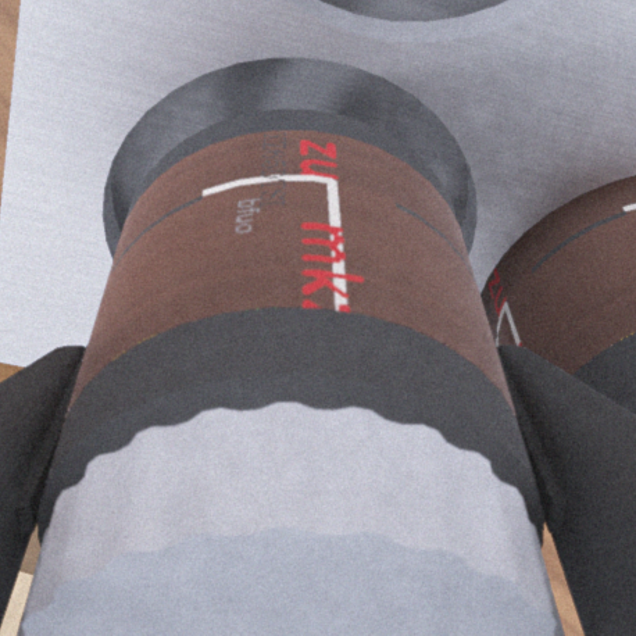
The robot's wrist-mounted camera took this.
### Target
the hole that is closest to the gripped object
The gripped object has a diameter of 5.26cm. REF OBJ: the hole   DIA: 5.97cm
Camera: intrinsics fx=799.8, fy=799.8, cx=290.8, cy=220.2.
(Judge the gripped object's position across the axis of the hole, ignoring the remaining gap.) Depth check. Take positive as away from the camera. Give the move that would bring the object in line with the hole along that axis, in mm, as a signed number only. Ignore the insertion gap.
-2.2
